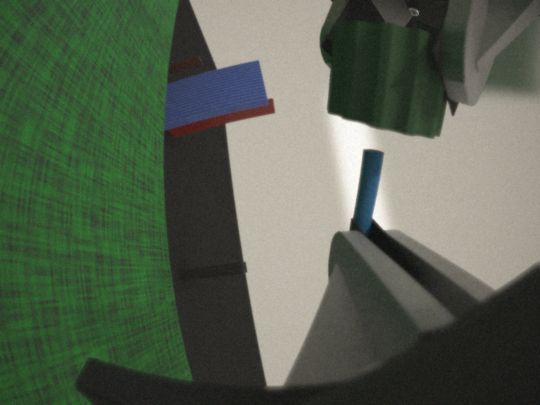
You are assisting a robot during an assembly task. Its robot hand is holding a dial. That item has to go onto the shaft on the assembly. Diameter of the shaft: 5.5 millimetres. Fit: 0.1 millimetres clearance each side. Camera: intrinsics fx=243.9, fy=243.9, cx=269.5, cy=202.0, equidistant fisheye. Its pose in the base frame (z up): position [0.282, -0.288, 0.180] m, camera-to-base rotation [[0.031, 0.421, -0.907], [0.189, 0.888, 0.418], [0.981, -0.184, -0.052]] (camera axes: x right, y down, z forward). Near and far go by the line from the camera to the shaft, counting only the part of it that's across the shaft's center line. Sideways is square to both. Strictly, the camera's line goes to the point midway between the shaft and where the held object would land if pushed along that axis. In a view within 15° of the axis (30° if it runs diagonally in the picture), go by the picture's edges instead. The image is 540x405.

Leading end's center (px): (383, 119)
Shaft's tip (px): (373, 151)
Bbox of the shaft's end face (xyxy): [362, 148, 384, 154]
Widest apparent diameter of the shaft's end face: 22 px
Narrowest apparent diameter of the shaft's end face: 4 px
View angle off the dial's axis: 82°
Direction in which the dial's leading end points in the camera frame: [-0.03, 0.86, 0.51]
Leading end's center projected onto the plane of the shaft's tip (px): (380, 150)
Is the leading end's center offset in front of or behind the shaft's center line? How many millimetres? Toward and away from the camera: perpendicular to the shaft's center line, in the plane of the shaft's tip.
Behind, 3 mm
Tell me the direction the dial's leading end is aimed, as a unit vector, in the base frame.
[-0.10, 0.97, -0.22]
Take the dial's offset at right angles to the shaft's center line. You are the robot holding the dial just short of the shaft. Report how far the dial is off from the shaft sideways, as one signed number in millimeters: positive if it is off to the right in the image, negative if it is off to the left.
+2 mm
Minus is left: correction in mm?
-2 mm
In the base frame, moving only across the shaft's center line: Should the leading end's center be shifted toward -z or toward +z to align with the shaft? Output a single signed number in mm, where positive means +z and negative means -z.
-3
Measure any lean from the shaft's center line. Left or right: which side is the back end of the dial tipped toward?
Right
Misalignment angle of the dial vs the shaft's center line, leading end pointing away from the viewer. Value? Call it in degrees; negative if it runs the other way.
5
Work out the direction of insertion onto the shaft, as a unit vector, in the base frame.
[0.00, 0.98, -0.20]
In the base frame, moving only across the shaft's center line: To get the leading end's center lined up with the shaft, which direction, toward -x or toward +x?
+x
